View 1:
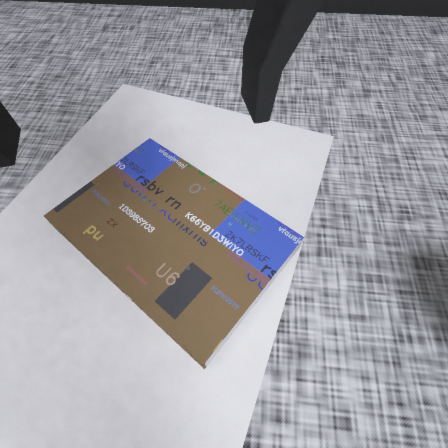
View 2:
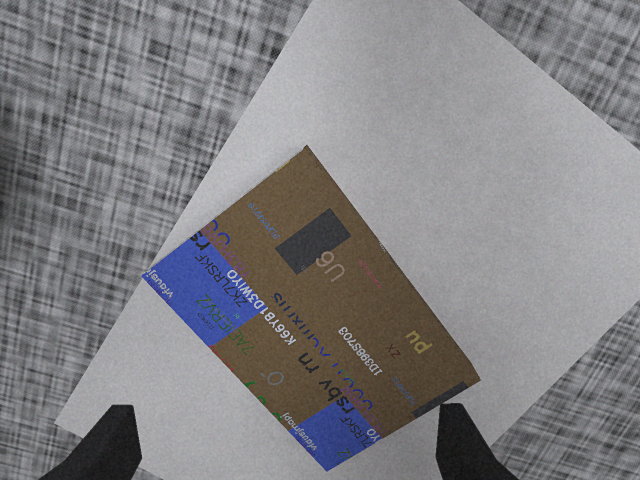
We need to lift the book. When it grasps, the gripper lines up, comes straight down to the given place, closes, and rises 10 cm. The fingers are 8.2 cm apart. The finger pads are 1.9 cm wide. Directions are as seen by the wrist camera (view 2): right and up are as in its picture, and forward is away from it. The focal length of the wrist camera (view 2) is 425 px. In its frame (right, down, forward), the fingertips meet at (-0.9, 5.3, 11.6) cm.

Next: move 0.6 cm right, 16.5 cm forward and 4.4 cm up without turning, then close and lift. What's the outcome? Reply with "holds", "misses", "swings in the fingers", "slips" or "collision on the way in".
collision on the way in

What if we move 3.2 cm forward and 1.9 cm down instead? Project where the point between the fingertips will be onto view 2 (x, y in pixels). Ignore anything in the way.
(294, 446)

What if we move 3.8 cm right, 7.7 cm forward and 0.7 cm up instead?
(383, 340)
